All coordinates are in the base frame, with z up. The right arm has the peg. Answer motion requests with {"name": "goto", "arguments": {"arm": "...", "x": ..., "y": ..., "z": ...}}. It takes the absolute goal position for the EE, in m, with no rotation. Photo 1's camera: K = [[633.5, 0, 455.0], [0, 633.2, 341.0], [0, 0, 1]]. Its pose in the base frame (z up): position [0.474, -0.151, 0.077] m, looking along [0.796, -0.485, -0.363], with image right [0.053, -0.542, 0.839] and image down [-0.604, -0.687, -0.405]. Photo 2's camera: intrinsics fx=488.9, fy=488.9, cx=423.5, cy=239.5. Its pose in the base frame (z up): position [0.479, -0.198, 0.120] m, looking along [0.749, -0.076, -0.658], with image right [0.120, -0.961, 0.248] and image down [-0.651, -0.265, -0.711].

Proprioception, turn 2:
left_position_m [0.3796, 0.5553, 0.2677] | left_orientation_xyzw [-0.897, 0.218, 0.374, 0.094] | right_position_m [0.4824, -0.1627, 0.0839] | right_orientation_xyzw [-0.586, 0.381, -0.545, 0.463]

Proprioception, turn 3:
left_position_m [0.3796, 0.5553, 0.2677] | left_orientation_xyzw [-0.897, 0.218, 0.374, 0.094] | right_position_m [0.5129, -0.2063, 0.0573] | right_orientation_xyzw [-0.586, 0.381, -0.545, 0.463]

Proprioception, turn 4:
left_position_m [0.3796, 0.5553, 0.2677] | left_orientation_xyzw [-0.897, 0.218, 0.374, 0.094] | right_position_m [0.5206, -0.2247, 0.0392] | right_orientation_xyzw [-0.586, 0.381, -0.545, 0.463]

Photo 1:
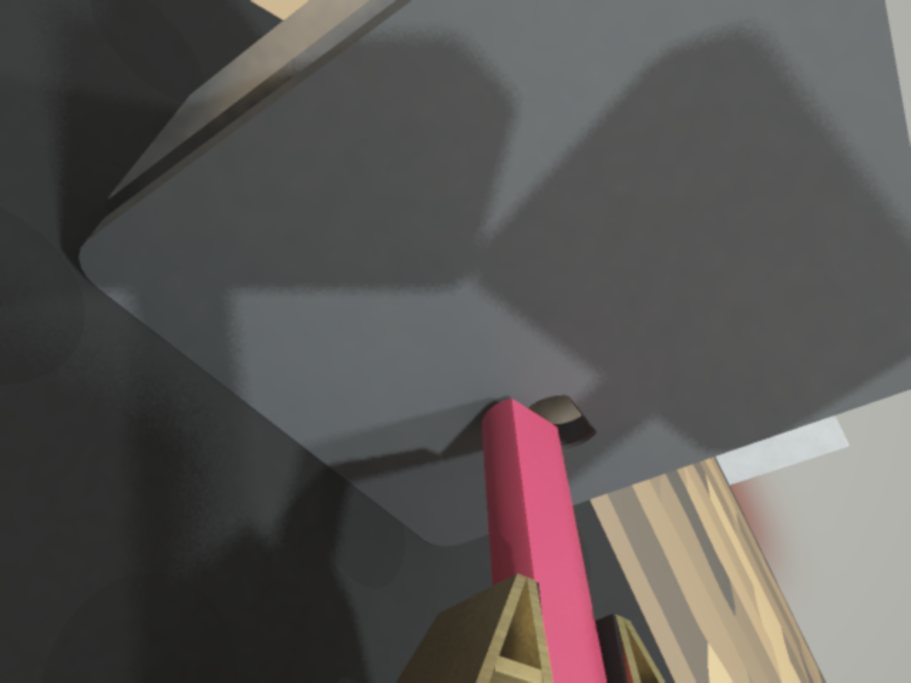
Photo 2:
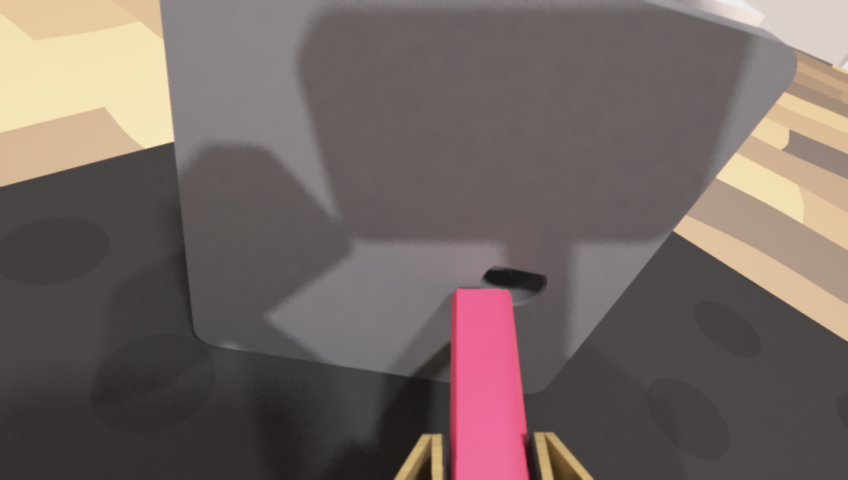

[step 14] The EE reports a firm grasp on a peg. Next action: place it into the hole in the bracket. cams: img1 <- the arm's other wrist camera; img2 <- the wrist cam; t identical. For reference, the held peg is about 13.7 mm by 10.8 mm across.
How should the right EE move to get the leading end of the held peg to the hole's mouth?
{"name": "goto", "arguments": {"arm": "right", "x": 0.5230, "y": -0.2303, "z": 0.0446}}
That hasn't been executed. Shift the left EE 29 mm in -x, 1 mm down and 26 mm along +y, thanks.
{"name": "goto", "arguments": {"arm": "left", "x": 0.3506, "y": 0.5813, "z": 0.2667}}
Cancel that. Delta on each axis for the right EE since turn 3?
[0.0077, -0.0184, -0.0181]
